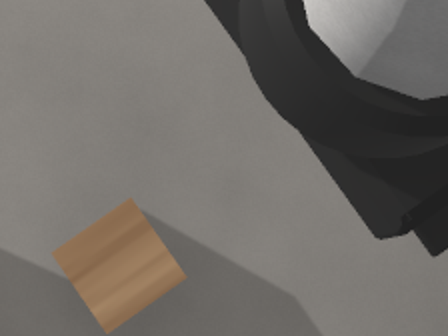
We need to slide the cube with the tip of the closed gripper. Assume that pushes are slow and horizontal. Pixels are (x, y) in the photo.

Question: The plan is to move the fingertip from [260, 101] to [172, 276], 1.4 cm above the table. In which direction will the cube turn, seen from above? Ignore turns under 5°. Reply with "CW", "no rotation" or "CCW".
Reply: CW
